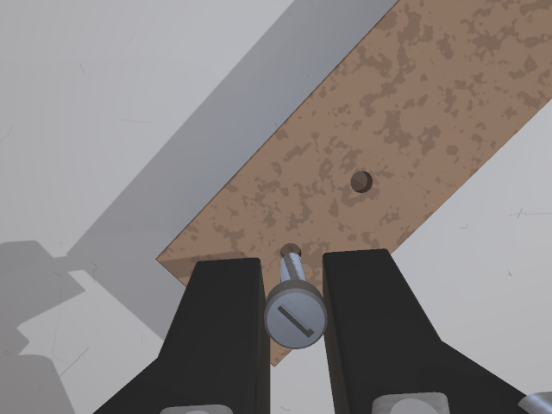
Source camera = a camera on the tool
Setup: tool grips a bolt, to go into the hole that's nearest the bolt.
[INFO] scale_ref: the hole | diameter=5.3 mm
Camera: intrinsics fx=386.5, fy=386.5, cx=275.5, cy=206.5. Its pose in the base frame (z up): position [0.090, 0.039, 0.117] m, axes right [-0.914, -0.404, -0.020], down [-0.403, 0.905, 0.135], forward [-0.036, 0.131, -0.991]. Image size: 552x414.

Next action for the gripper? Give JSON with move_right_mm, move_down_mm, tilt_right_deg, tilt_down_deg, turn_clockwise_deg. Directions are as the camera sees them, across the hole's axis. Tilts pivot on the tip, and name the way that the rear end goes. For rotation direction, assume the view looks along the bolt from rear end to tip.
{"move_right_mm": -0.1, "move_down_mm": 0.1, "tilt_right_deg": 0, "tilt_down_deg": 0, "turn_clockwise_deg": 0}
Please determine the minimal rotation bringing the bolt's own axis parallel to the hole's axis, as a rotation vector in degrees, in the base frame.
[0, 0, 0]
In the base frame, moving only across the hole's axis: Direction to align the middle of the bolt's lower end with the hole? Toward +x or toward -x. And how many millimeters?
+x, 0.1 mm
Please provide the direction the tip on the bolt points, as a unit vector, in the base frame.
[0.00, 0.00, -1.00]
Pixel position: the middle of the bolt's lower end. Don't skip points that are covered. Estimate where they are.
(291, 263)
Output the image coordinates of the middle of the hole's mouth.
(290, 253)
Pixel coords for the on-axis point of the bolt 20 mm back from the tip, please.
(293, 295)
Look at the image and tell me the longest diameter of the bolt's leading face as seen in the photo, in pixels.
21 px
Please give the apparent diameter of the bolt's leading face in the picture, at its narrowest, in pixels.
21 px
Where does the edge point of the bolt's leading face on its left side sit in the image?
(280, 263)
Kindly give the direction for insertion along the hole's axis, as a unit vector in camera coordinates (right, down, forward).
[0.02, -0.13, 0.99]
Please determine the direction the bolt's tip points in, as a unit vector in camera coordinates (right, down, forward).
[0.02, -0.14, 0.99]
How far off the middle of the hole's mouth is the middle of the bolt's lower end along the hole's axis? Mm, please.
Can't tell exactly from nearly end-on: probably 3 to 14 mm. A look from the side would help.
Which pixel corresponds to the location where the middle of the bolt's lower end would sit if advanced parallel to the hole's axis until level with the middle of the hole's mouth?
(290, 253)
